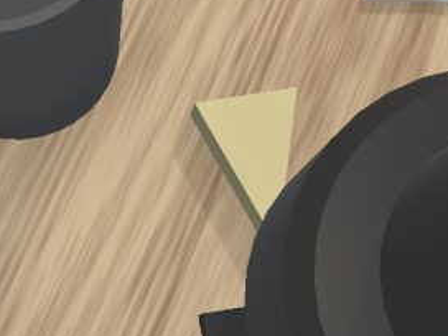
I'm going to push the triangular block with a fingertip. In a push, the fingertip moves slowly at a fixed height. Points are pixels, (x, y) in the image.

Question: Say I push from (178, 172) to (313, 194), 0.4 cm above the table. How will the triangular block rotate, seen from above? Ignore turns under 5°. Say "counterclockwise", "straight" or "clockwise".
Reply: counterclockwise
